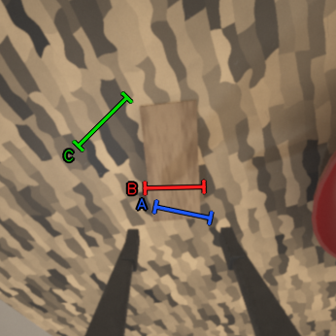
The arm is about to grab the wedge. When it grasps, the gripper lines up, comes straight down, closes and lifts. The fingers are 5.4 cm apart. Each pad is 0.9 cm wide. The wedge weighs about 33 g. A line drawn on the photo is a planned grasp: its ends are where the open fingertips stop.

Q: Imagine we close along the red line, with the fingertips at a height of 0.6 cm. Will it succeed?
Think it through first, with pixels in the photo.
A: Open fingertips: [145, 188] and [203, 186]
Way in: clear.
The fingers overlap it by 1.3 cm from their tips.
Width at the pads: 4.3 cm
Once gripped, the pads press on it head-on.
Weight: about 33 g
Center of mass: [173, 177], 1.1 cm horizontally from the middle of where it's gripped
The pads can hold that.
Answer: Yes
